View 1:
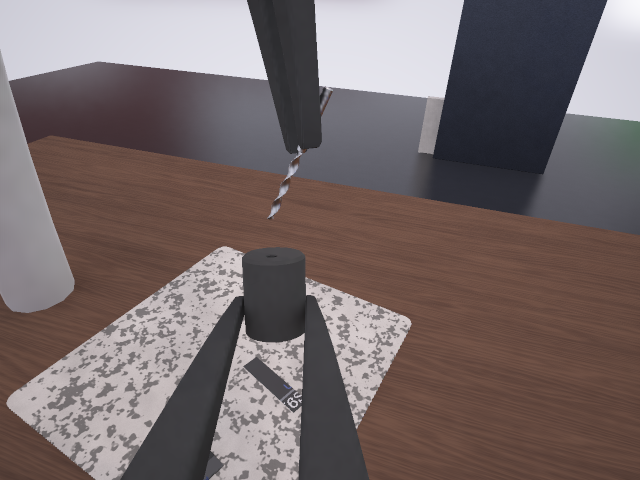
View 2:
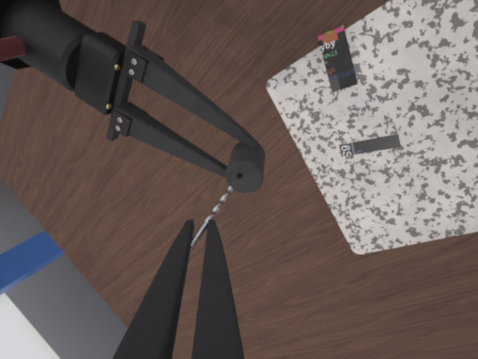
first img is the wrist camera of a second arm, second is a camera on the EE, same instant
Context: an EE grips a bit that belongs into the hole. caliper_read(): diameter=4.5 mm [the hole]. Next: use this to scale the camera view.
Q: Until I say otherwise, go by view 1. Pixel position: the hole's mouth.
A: [271, 255]
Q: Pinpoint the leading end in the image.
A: [270, 218]
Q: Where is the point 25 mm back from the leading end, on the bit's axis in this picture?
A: [294, 164]
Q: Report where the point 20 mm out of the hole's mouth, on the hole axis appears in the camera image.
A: [269, 210]
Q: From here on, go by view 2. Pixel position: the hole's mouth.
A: [239, 176]
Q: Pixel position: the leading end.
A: [231, 187]
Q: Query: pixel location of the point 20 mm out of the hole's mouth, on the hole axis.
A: [236, 192]
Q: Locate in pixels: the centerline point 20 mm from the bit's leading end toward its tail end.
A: [215, 210]
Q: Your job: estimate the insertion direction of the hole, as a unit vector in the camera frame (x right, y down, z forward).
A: [0.11, -0.54, 0.84]
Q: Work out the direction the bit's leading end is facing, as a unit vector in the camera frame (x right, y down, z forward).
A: [0.48, -0.69, 0.53]
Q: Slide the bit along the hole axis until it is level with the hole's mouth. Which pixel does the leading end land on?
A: [234, 174]
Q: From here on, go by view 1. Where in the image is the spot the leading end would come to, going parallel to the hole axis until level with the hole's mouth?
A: [271, 258]
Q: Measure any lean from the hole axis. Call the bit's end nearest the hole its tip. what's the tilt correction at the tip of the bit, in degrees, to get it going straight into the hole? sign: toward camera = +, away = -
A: +18°
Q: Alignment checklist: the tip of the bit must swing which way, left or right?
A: right
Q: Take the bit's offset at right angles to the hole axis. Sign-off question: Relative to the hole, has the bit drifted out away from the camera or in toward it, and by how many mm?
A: In toward the camera, 4 mm
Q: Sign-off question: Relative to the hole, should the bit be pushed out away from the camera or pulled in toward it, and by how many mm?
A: Out away from the camera, 4 mm
